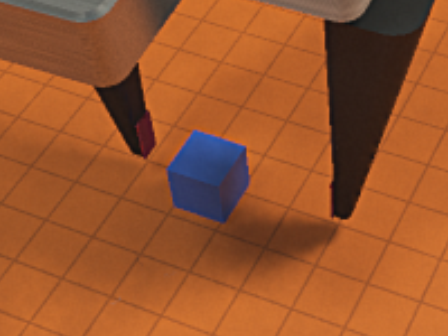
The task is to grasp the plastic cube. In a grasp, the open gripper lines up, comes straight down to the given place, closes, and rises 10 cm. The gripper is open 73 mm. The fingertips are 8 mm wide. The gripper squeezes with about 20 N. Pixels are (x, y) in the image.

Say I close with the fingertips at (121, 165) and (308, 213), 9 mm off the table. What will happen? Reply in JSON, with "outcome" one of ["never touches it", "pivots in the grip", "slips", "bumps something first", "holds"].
{"outcome": "holds"}
